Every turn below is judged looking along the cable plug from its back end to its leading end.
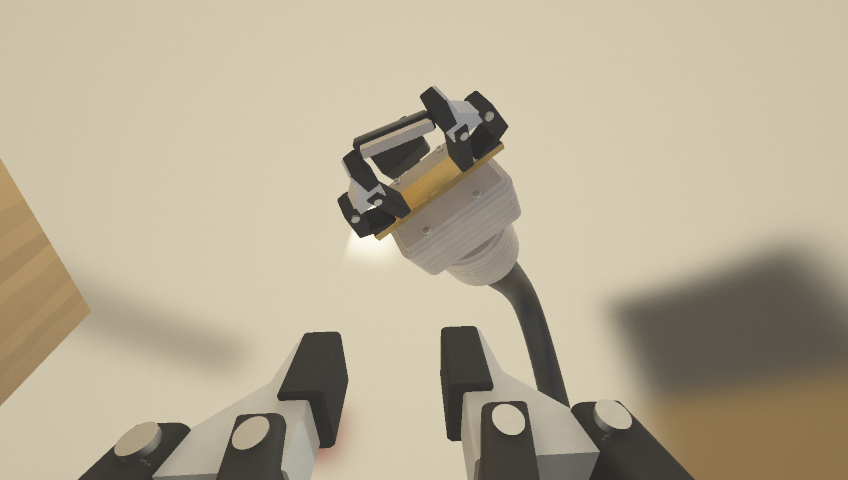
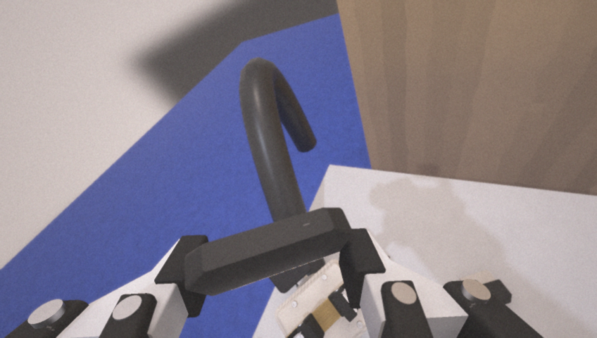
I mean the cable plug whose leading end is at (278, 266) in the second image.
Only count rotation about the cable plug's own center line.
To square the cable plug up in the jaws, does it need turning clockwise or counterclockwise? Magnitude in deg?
Clockwise, 15.6 deg

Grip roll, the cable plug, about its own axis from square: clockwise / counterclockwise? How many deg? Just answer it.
Counterclockwise, 15.6 deg
